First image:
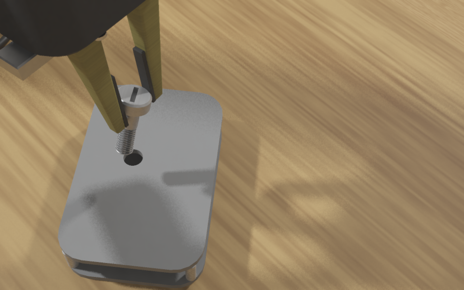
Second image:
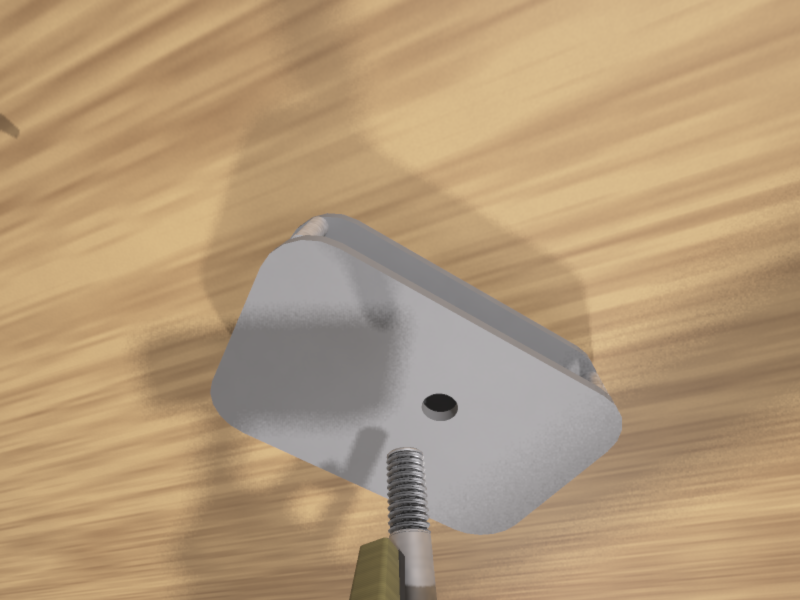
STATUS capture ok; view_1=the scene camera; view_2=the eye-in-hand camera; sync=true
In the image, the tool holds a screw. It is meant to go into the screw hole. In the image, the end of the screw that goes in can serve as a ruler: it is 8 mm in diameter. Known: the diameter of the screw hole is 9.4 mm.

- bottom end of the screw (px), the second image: (404, 454)
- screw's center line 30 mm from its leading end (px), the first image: (133, 97)

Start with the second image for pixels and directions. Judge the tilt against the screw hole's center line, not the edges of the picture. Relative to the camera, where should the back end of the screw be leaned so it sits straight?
Toward the camera

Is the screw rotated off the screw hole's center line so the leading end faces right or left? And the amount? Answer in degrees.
left, 8°

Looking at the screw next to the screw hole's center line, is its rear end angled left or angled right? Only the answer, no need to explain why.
right
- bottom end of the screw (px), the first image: (124, 149)
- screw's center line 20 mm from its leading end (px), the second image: (411, 567)
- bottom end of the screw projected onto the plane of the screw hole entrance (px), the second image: (411, 391)
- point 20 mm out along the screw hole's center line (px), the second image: (439, 473)

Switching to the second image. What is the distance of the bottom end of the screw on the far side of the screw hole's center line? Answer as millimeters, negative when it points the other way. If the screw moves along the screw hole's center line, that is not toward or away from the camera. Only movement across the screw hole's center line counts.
-4.6

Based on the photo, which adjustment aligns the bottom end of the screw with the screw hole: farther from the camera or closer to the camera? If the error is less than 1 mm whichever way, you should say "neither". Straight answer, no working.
farther
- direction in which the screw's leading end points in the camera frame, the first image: [-0.24, 0.73, 0.64]
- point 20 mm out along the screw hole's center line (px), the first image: (128, 133)
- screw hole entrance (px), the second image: (439, 407)
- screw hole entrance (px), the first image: (133, 157)
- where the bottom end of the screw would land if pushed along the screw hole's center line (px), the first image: (128, 172)
